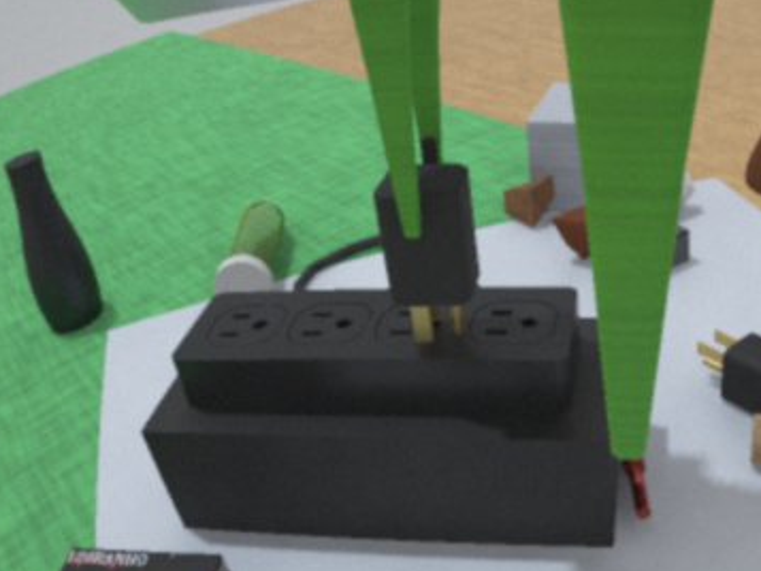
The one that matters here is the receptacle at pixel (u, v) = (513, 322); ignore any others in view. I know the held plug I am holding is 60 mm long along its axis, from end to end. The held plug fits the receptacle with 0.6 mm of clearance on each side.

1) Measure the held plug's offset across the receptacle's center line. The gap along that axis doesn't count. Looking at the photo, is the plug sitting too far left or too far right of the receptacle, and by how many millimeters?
Too far left, 25 mm
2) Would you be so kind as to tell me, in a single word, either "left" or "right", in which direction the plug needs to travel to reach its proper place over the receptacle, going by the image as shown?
right
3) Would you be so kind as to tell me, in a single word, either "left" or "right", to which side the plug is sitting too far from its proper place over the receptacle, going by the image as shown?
left
